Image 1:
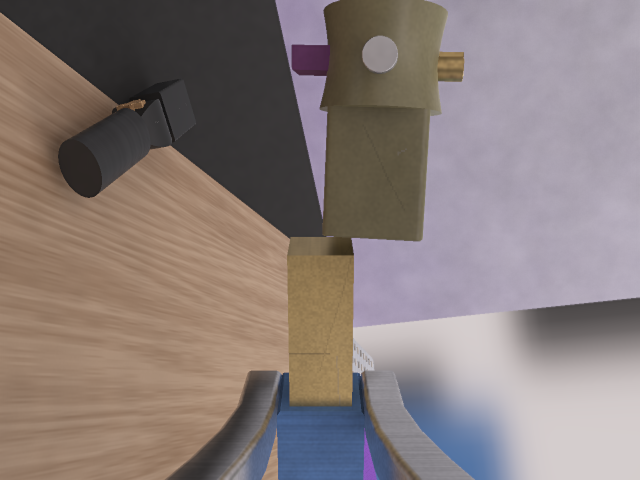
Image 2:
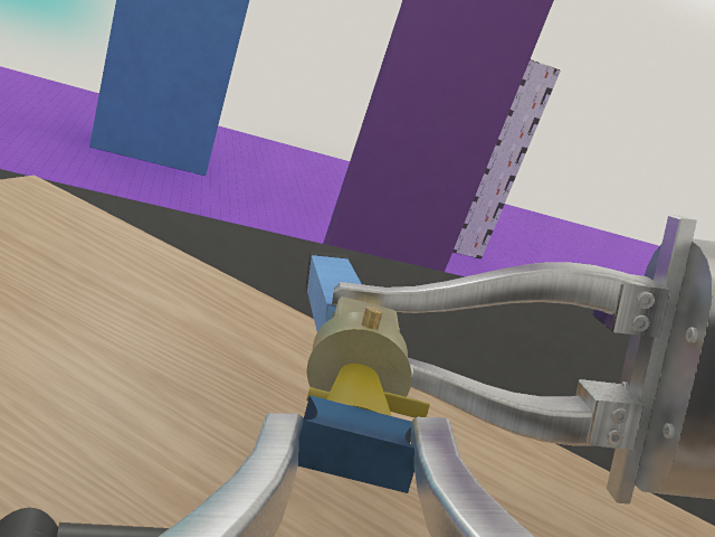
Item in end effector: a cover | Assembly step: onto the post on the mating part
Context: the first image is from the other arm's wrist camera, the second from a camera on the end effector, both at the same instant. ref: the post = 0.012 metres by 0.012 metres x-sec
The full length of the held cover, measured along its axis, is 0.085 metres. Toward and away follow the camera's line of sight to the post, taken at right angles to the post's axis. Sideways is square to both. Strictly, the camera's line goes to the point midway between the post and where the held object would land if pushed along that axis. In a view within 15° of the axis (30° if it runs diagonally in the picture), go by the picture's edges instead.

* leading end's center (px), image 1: x=373, y=233
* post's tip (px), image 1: x=320, y=245
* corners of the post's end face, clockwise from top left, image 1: x=290, y=237, x=351, y=237, x=354, y=255, x=287, y=255
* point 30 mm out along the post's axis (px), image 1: x=320, y=81
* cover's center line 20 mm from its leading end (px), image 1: x=379, y=126
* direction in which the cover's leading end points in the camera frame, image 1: [-0.04, 0.99, 0.12]
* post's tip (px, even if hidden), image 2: x=359, y=360
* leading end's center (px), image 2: x=360, y=331
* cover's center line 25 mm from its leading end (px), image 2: x=360, y=356
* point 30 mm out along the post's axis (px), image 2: x=375, y=402
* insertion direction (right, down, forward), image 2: [-0.14, -0.23, 0.96]
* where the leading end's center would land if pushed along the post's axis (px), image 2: x=360, y=329
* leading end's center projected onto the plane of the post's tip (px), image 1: x=373, y=243
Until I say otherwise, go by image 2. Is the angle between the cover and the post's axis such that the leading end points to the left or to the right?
right
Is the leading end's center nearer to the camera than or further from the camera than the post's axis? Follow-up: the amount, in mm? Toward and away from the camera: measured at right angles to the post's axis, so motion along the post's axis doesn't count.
9.4 mm nearer
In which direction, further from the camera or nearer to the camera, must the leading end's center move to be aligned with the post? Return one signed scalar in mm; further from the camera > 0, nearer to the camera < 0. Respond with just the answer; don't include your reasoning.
9.4
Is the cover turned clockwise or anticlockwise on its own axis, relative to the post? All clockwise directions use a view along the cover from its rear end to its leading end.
clockwise
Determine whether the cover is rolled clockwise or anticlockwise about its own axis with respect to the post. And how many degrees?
7.5° clockwise
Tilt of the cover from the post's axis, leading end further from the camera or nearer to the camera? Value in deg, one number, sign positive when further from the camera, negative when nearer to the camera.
6.3
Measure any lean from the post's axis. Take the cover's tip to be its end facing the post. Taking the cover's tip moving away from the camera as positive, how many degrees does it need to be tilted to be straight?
-6.3°
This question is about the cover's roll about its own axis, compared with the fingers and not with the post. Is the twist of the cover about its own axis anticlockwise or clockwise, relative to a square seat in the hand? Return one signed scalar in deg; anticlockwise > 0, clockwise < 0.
-13.4
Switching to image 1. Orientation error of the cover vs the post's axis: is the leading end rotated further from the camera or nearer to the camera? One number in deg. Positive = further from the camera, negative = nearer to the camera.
-8.9
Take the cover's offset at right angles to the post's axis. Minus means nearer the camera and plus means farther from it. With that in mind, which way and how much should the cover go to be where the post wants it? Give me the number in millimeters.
-1.6 mm
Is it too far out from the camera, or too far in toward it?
Too far out from the camera, 1.6 mm.
